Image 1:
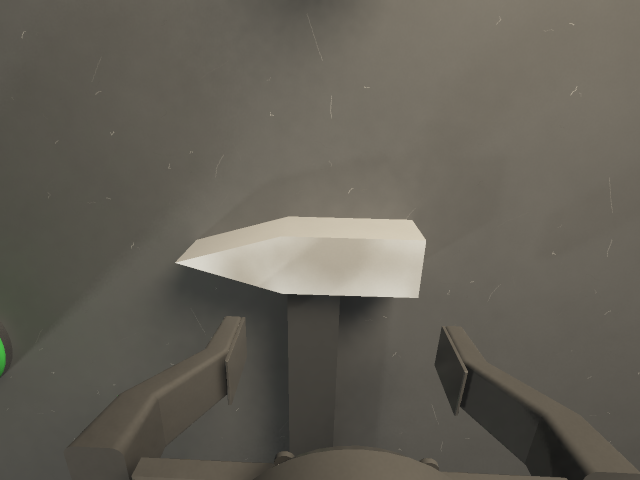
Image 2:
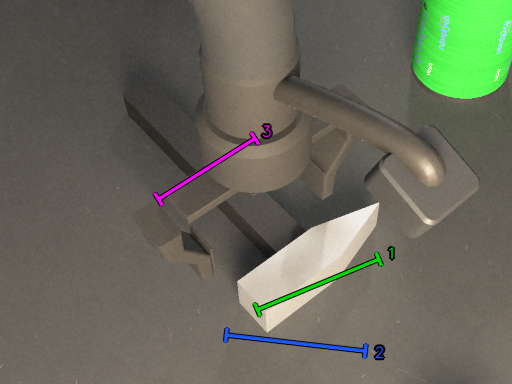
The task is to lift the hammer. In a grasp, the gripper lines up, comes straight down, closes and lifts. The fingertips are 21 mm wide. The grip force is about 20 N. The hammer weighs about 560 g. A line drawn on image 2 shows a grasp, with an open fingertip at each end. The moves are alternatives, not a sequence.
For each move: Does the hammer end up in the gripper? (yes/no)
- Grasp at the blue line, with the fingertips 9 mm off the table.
no
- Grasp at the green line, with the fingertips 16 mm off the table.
no
